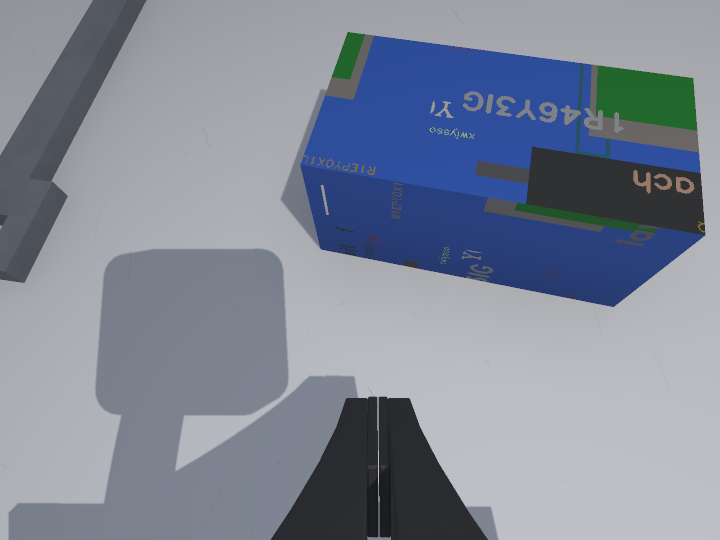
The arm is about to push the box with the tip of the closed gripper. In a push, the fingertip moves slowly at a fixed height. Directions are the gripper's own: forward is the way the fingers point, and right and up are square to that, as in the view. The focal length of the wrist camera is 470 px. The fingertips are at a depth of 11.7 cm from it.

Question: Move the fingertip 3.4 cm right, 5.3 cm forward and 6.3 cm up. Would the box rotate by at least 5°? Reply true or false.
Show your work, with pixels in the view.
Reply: The push goes from [378, 426] to [483, 157].
In the view, it goes mostly up.
The center of mass is at [484, 173]. Projected to the push's height, it's at [499, 129].
The push's line passes through the center of mass.
Pushing up, through the center of mass, slides it with almost no turn.
Answer: false

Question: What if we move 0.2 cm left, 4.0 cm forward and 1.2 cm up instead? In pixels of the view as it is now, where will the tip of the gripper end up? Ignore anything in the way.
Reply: [371, 322]
